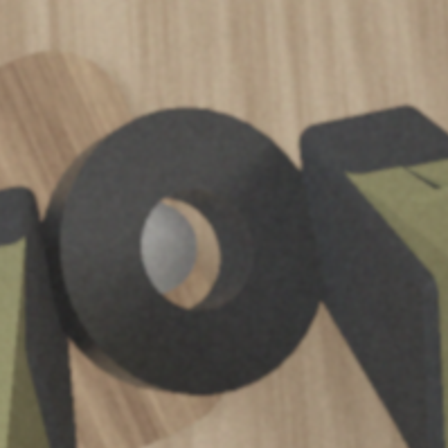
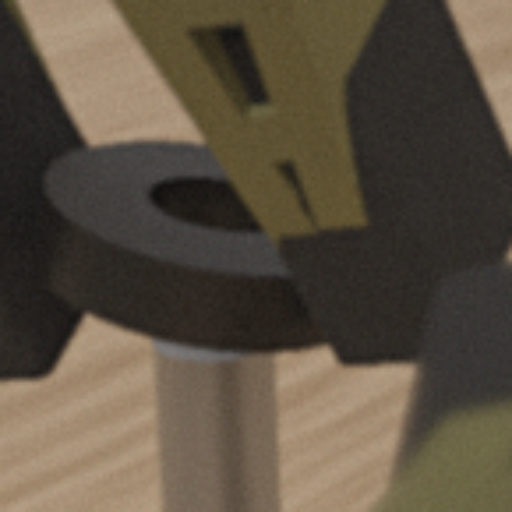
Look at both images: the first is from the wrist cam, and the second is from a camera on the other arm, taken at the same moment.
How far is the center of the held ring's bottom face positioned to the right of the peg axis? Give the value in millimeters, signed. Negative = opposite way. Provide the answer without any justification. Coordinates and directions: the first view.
0.4
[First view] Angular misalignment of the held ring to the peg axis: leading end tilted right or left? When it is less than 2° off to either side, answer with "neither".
left
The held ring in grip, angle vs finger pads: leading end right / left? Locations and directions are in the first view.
left
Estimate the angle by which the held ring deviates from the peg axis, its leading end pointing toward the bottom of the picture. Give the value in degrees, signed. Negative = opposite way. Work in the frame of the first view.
4
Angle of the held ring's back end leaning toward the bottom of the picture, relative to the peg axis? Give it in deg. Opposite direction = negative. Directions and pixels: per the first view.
-4
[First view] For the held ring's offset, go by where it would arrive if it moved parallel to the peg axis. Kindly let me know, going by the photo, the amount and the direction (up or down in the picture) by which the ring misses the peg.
Down, 0.8 mm
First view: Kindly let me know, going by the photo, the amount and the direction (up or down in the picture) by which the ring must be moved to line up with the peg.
Up, 0.8 mm
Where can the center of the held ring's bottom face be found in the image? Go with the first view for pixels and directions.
(167, 255)
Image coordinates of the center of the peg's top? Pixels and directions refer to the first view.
(151, 247)
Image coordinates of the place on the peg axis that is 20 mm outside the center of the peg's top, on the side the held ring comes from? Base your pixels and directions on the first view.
(218, 238)
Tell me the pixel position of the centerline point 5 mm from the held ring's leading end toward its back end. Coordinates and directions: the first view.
(195, 249)
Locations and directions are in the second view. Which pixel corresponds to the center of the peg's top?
(214, 339)
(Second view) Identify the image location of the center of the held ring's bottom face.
(207, 280)
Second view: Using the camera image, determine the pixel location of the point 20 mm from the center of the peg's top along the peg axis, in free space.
(200, 50)
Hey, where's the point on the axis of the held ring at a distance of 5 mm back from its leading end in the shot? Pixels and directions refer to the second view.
(218, 212)
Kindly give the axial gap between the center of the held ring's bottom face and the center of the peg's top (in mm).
4.5
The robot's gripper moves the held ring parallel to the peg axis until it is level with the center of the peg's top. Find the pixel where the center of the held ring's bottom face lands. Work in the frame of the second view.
(210, 343)
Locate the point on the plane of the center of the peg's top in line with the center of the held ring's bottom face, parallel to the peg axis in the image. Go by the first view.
(155, 256)
